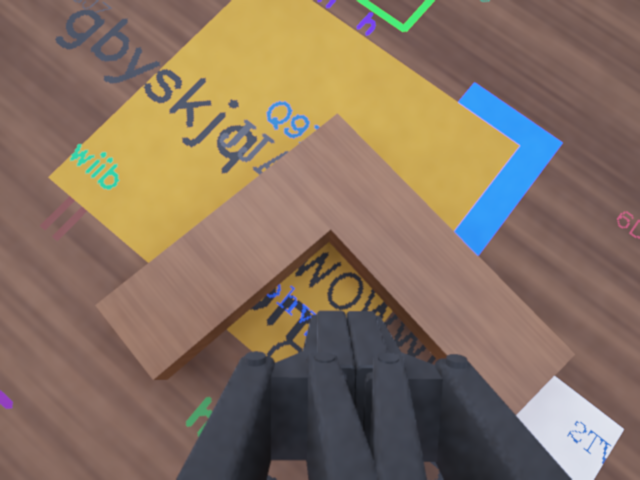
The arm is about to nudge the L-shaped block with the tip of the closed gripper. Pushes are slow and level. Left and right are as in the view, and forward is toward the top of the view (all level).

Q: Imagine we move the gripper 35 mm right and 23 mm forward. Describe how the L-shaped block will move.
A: It slides, and turns counterclockwise by about 25° (seen from above).
